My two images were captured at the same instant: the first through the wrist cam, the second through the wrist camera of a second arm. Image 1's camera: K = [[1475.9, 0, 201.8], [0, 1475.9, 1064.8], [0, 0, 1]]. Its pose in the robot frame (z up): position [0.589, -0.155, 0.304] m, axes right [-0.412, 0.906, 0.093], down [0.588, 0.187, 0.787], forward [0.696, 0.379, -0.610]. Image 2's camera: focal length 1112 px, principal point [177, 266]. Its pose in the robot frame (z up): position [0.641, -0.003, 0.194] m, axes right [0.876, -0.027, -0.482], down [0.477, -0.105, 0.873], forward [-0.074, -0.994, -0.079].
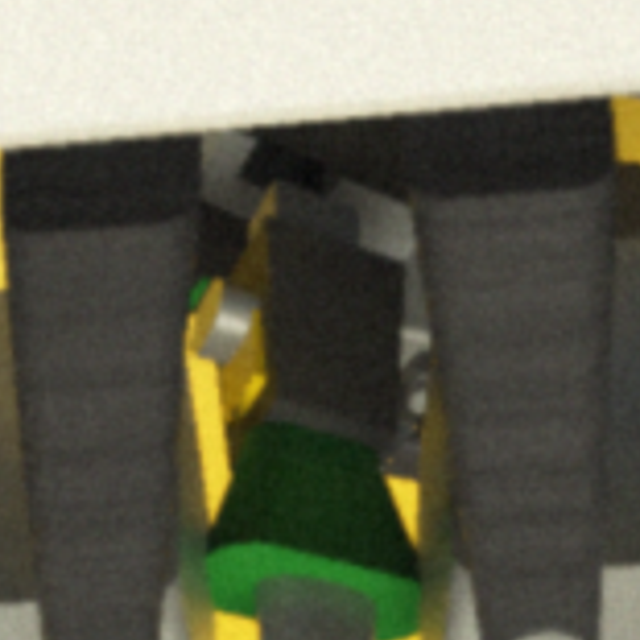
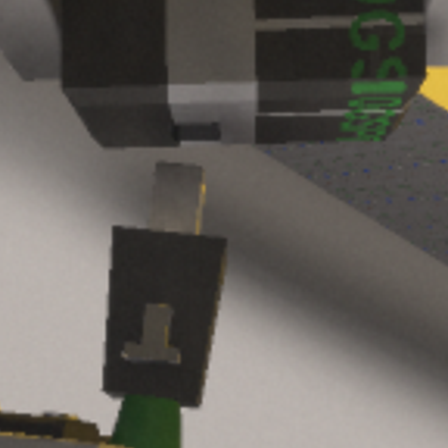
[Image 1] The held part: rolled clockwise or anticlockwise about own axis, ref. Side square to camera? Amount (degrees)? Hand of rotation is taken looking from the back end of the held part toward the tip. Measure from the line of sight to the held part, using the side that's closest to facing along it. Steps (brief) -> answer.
Across its tip, its midline runs from [261, 200] to [344, 229]
Square to the camera, that would run from [257, 218] to [349, 211]
So it's rolled about 28° clockwise
Final answer: clockwise, 28°
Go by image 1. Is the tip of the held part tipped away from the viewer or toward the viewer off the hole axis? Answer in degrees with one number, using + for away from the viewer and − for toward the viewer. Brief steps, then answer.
If it were straight, the held part would be seen about 49° from end-on
It's seen about 44° from end-on
Its back end leans 49 - 44 = 5° toward the viewer, so its tip points away from the viewer
Final answer: 5
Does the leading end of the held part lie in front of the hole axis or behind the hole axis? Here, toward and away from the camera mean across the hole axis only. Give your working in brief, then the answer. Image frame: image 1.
Image 1: tip at [303, 215], hole at [290, 175]
Image 2: tip at [181, 173], hole at [195, 132]
Let g be the gap along the axis, d the offset away from image 1's camera, and s the offset to the right in image 1
s ≈ 1.5 mm
In image 1 it looks 2.6 mm out along the axis: 0.75 g + 0.67 d = 2.6
In image 2 it looks 4.1 mm out along the axis: 0.97 g - 0.08 d - 0.21 s = 4.1
Solving: g = 4.5 mm, d = -1.1 mm
Final answer: in front
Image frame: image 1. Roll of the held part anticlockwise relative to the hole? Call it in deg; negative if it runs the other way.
-1
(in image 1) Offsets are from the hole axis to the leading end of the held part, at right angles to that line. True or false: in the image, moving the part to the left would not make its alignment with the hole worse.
True
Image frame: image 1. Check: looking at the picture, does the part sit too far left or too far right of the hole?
Too far right
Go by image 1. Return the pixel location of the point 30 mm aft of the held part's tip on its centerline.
[313, 530]
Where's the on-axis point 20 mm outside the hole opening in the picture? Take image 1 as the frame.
[262, 389]
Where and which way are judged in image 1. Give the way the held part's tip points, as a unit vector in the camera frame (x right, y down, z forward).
[-0.01, -0.96, 0.27]
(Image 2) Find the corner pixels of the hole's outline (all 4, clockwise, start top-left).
[168, 124], [219, 122], [221, 140], [173, 141]
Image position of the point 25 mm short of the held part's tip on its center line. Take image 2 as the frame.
[150, 420]
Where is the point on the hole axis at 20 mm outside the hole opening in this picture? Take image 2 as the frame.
[199, 327]
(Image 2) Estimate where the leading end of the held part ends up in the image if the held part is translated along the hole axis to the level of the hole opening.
[180, 130]
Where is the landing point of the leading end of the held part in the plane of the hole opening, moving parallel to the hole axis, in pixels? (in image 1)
[309, 168]
